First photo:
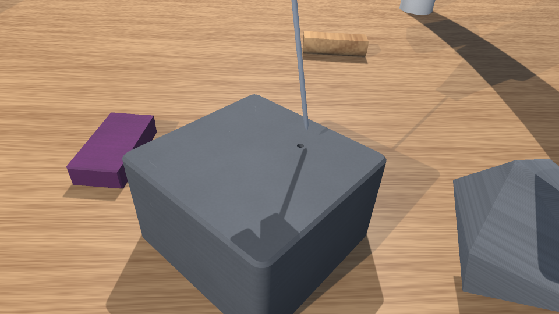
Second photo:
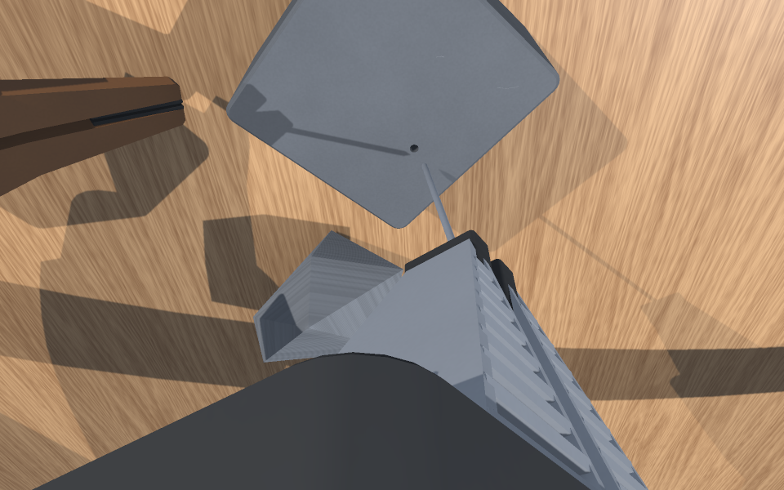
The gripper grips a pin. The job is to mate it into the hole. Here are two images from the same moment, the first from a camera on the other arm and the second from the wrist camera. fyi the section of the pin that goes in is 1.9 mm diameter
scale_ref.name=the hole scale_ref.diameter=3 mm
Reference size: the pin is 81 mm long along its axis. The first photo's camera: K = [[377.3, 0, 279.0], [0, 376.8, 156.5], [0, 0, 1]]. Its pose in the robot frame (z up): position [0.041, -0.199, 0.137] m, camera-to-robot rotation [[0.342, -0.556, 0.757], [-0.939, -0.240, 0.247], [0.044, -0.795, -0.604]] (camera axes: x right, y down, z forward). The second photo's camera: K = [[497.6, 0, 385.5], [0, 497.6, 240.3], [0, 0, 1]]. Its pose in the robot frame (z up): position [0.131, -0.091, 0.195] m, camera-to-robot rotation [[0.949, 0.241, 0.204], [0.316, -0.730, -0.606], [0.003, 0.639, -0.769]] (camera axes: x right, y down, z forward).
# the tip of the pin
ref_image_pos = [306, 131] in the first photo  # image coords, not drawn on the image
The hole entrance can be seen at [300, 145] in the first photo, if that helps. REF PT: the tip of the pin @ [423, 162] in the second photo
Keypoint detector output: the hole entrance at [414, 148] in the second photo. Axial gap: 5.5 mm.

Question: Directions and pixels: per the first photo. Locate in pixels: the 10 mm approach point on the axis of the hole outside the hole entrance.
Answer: [302, 125]

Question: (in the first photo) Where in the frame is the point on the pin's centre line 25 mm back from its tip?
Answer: [301, 74]

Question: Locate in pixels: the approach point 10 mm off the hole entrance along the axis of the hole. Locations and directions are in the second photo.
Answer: [415, 164]

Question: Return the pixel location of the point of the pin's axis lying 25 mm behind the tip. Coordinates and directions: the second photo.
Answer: [434, 194]

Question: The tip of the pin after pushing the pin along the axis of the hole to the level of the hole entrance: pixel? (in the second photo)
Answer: [422, 154]

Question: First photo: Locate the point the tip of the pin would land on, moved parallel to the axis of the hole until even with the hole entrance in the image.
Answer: [305, 141]

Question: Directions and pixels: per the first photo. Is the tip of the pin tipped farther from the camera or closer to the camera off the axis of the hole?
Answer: closer

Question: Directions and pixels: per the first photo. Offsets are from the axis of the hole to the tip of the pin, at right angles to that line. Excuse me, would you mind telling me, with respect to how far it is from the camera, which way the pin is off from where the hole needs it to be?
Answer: Too far from the camera

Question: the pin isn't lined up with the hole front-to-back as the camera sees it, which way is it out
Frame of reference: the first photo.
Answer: back, away from the camera

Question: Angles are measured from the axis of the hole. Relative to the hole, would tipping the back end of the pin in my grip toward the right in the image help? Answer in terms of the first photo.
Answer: Yes

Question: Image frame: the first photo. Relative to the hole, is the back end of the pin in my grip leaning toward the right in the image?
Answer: No
